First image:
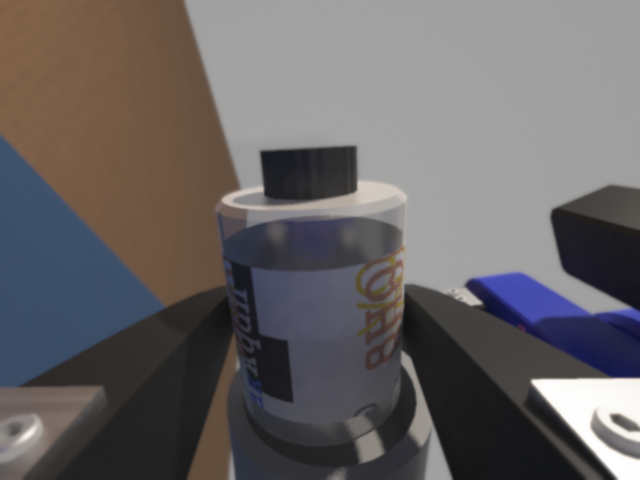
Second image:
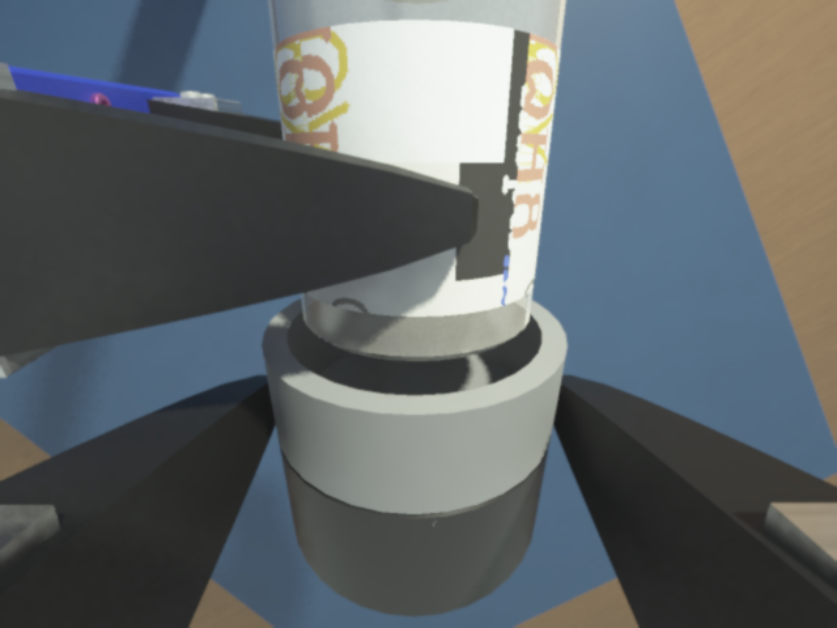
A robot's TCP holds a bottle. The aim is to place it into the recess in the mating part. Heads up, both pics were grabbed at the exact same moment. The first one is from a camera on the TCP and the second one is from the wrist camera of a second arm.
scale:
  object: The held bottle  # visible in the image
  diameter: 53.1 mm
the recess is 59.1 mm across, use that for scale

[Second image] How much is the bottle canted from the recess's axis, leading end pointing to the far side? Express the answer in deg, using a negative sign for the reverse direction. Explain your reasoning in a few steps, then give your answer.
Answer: Leading end at (416, 312)
50 mm back along its center line: (416, 78)
If it were straight, that would be at (417, 76)
The difference has a component of 1.5 px to the far side
At about 0.63 px/mm, that's 1.5 / 0.63 = 2.4 mm
Its rear end leans asin(2.4 / 50) = 3° that way, so its leading end points to the near side
Final answer: -3
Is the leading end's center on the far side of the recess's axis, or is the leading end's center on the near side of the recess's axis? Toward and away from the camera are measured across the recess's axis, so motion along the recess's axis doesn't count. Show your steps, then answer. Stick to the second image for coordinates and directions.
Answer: The second image: leading end at (416, 312), recess at (415, 321)
The first image: leading end at (322, 379), recess at (329, 382)
Let g be the gap along the axis, d the offset away from the second image's camera, and s the offset to the right in the second image
s ≈ 0.4 mm
In the second image it looks 2.2 mm out along the axis: 0.9 g + 0.43 d = 2.2
In the first image it looks -2.5 mm across the axis (right is positive): -1.0 d - 0.06 s = -2.5
Solving: g = 1.3 mm, d = 2.5 mm
Final answer: far side
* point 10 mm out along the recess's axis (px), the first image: (329, 358)
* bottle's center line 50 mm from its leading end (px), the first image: (314, 244)
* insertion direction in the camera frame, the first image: [0.00, 0.95, 0.30]
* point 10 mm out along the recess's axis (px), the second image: (415, 282)
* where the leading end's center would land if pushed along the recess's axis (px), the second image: (416, 317)
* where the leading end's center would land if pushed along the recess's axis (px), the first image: (322, 382)
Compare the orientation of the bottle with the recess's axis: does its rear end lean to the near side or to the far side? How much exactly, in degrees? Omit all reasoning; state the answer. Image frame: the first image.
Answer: 0 degrees
